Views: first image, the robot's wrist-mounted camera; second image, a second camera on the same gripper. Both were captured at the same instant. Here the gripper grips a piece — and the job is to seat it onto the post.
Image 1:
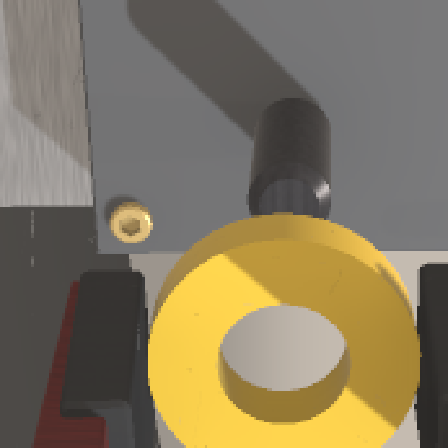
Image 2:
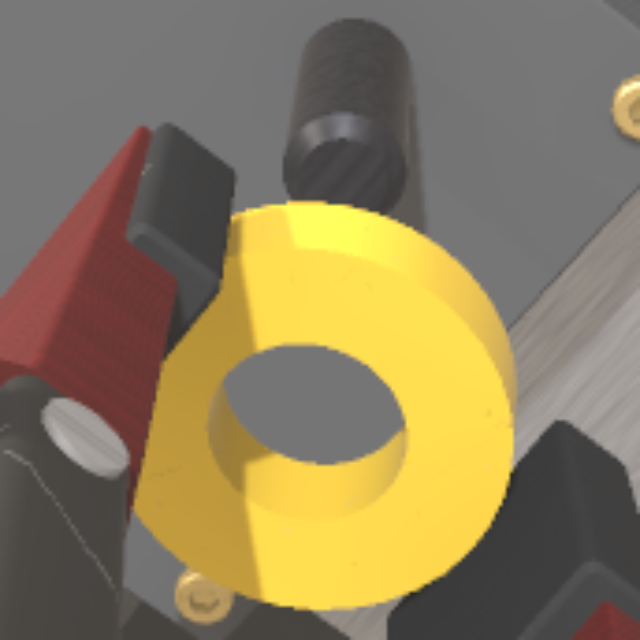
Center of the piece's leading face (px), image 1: [282, 334]
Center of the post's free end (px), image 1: [289, 206]
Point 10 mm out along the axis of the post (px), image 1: [287, 241]
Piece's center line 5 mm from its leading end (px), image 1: [283, 356]
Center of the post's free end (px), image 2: [343, 179]
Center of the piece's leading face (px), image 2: [318, 380]
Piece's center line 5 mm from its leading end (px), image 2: [310, 417]
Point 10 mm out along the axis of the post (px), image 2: [337, 232]
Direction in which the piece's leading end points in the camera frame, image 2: [0.13, -0.30, 0.95]
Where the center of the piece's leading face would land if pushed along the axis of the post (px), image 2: [340, 181]
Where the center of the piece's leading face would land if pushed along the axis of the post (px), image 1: [289, 203]
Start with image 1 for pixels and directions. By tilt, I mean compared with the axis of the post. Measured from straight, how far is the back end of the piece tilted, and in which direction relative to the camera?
2.8°, toward the camera
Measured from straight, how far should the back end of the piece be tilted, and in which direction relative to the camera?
2.8°, away from the camera
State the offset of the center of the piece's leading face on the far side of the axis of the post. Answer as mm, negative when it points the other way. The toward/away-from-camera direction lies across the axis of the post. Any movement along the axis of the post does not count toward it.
-0.3
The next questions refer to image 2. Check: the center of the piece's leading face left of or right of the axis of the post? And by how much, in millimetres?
0.3 mm left
